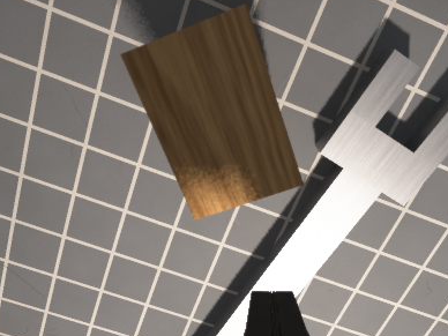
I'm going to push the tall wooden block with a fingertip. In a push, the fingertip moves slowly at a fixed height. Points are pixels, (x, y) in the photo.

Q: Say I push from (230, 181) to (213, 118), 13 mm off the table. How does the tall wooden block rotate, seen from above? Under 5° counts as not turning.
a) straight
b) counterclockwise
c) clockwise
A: c
